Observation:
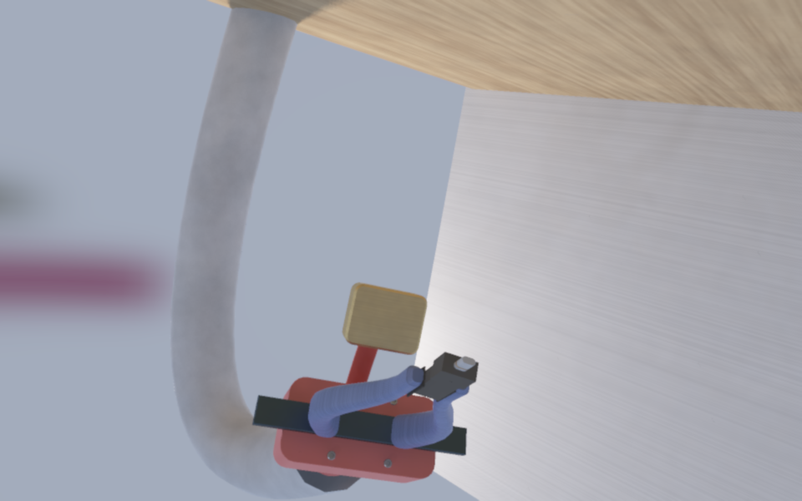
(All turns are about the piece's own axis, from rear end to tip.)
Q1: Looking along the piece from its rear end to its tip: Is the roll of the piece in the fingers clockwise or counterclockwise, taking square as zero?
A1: counterclockwise
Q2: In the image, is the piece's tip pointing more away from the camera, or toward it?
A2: toward
